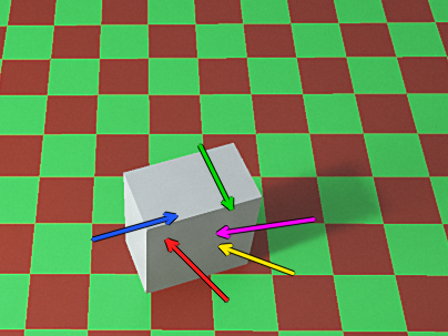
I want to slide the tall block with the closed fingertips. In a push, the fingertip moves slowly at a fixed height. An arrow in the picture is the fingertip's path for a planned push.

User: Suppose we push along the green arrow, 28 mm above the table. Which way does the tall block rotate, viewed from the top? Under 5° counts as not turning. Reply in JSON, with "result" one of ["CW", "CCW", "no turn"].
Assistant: {"result": "CW"}
